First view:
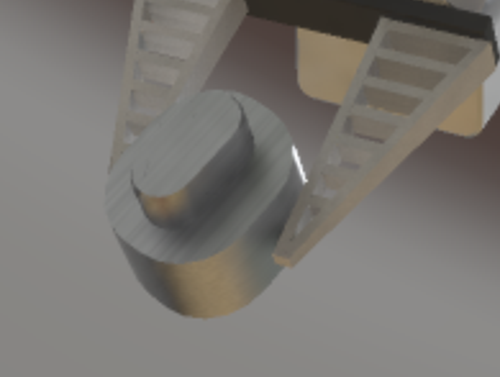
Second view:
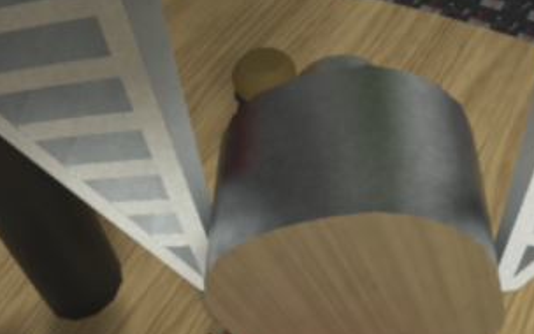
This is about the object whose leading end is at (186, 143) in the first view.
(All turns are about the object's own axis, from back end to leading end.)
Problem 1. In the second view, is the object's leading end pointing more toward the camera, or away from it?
Away
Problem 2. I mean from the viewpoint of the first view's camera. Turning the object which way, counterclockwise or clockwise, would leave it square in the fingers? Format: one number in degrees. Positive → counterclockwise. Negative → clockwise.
17
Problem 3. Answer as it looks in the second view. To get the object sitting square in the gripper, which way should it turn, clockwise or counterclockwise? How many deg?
Clockwise, 17°
